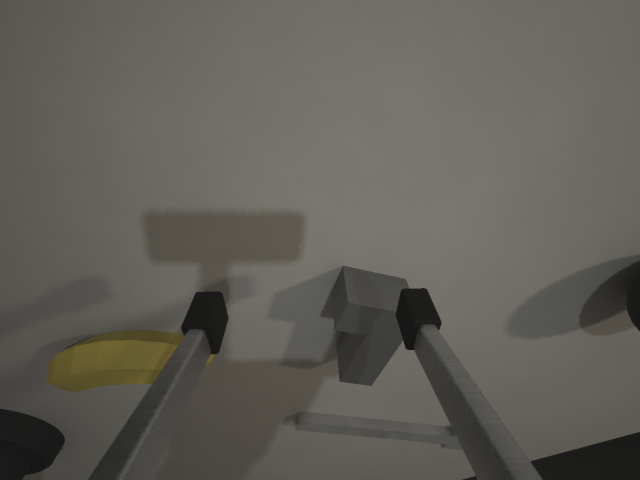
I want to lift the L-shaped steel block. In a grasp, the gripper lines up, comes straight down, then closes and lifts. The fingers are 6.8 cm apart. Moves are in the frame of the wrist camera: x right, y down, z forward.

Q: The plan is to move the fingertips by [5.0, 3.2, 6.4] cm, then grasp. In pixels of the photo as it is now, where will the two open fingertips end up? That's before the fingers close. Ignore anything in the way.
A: [342, 335] and [453, 333]

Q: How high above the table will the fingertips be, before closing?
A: 2.1 cm

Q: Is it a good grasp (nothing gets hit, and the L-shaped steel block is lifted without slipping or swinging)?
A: Yes

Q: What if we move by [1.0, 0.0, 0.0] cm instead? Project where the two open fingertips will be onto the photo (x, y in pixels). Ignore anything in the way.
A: [251, 305] and [422, 302]

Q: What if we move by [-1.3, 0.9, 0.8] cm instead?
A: [200, 323] and [361, 320]

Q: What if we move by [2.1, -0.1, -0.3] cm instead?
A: [278, 303] and [454, 300]

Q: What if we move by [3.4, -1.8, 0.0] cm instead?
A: [311, 260] and [481, 258]

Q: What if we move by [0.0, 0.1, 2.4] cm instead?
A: [241, 297] and [385, 294]

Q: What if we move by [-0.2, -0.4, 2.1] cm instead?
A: [234, 287] and [381, 285]
